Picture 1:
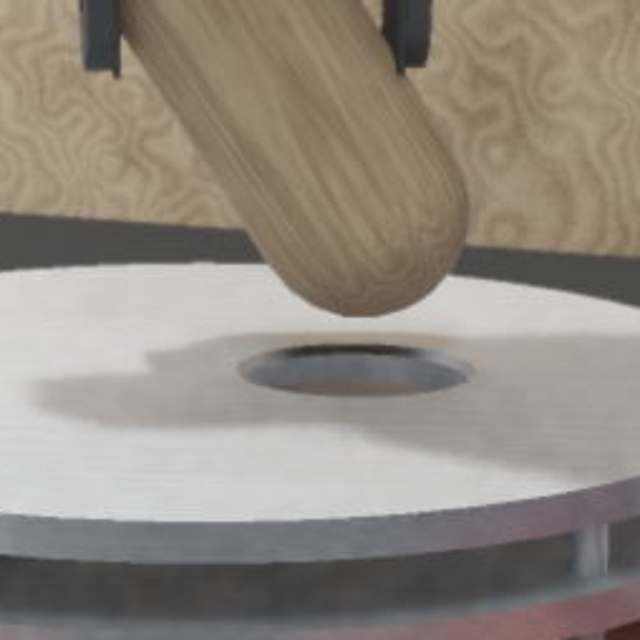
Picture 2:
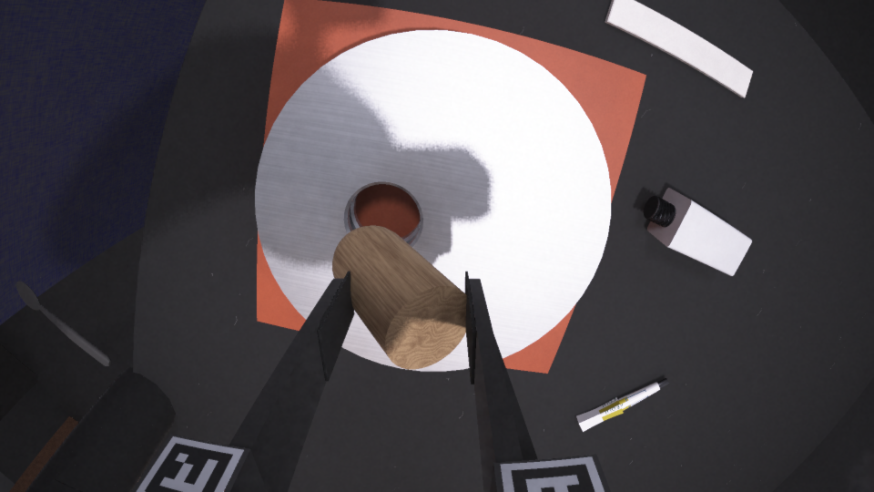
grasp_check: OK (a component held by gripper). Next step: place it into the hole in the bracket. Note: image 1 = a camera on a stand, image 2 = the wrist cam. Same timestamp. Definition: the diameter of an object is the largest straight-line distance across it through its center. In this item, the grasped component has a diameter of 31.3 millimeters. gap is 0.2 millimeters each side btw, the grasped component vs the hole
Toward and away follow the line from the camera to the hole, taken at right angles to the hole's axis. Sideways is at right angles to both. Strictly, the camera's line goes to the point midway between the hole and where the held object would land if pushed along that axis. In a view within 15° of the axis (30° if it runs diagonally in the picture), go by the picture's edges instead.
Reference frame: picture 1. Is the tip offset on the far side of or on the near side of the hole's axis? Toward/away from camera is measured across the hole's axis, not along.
Far side

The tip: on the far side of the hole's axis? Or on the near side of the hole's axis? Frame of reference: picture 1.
Far side

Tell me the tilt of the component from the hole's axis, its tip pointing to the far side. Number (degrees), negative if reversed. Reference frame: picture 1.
-1

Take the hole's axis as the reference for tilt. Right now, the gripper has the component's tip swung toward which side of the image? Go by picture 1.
Right

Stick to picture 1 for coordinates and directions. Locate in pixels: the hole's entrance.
(356, 369)

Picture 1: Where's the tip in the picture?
(418, 298)

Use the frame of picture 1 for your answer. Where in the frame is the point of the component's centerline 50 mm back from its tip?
(232, 2)

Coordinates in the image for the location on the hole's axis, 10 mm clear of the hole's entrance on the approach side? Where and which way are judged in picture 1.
(356, 300)

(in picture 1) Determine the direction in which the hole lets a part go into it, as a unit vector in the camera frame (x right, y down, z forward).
[-0.01, 0.96, 0.29]

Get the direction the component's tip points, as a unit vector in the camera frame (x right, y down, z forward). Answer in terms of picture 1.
[0.53, 0.82, 0.22]

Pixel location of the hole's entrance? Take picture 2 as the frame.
(383, 220)

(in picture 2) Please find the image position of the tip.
(357, 249)

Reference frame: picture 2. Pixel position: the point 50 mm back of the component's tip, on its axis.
(414, 312)

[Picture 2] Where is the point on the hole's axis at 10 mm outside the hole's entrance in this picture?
(379, 228)

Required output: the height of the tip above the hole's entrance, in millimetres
8 mm

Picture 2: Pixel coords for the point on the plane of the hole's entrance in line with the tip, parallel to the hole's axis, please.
(360, 242)

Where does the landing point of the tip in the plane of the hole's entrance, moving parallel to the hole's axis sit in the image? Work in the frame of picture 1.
(417, 353)
